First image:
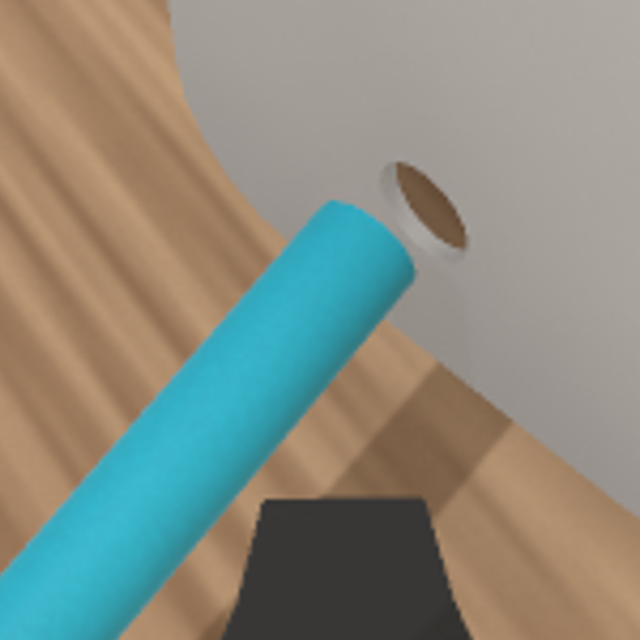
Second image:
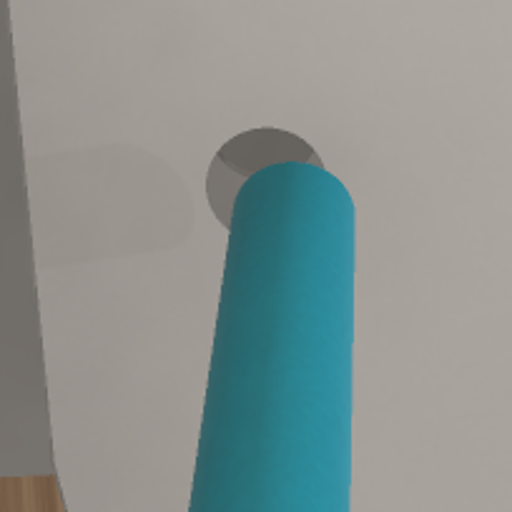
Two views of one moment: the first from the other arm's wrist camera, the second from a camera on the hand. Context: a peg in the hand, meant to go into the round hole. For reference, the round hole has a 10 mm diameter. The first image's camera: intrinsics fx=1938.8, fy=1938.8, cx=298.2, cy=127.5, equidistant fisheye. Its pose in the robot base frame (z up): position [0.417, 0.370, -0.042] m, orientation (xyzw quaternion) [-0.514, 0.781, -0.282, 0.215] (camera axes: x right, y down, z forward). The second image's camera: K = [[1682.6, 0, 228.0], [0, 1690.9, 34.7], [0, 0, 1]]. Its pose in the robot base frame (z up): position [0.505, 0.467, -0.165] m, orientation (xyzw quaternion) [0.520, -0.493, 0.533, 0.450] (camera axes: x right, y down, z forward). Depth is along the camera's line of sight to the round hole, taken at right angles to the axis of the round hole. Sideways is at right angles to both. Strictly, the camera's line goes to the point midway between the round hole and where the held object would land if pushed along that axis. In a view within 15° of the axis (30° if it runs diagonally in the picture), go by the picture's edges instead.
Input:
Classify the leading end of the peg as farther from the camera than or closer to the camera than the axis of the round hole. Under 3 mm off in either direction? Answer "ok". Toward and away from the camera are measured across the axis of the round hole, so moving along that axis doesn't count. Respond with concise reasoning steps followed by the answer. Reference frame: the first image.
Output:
The first image: tip at (366, 244), round hole at (423, 212)
The second image: tip at (293, 215), round hole at (266, 185)
Let g be the gap along the axis, d the offset away from the first image's camera, and s the offset downward in the first image
s ≈ -0.9 mm
In the first image it looks 5.2 mm out along the axis: 0.89 g + 0.45 d = 5.2
In the second image it looks 2.1 mm across the axis (right is positive): -0.89 d - 0.46 s = 2.1
Solving: g = 6.8 mm, d = -1.9 mm
Answer: ok

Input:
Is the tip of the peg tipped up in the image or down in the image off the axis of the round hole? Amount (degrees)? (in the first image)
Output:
Up, 10°
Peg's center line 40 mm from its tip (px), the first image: (47, 621)
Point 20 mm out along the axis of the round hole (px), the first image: (246, 355)
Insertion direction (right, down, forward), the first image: [0.72, -0.54, 0.43]
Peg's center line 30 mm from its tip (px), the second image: (273, 463)
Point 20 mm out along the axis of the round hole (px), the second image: (269, 283)
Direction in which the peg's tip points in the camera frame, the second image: [0.08, -0.42, 0.91]
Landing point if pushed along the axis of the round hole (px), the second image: (291, 185)
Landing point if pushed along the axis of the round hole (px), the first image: (424, 197)

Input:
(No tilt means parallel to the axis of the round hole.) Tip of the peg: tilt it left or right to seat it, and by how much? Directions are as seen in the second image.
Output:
Left by 4°

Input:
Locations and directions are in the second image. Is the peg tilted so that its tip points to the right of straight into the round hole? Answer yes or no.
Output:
yes
